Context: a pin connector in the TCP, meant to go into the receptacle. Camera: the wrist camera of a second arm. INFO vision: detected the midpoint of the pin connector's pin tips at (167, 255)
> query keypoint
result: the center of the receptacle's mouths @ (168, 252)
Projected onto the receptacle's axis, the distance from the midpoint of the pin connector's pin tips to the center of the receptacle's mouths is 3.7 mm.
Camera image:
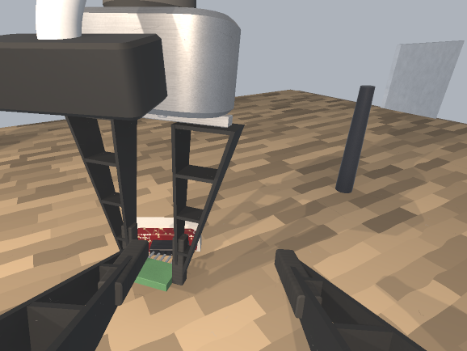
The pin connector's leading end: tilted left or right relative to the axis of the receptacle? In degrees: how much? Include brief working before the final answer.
Leading end at (167, 255)
30 mm back along its center line: (149, 278)
If it were straight, that would be at (159, 284)
The difference has a component of 11.3 px left
At about 1.37 px/mm, that's 11.3 / 1.37 = 8.2 mm
Its rear end leans asin(8.2 / 30) = 16° that way, so its leading end points right
Answer: right, 16°
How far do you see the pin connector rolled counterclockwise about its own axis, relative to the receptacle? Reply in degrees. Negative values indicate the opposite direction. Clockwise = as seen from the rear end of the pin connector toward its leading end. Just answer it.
-4
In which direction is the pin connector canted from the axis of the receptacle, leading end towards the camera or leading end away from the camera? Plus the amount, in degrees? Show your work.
Leading end at (167, 255)
30 mm back along its center line: (149, 278)
If it were straight, that would be at (159, 284)
The difference has a component of 1.6 px towards the camera
At about 0.96 px/mm, that's 1.6 / 0.96 = 1.7 mm
Its rear end leans asin(1.7 / 30) = 3° that way, so its leading end points away from the camera
Answer: away, 3°
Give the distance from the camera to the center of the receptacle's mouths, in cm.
24.3 cm
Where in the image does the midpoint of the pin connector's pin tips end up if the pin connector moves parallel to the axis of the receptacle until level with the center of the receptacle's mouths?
(168, 252)
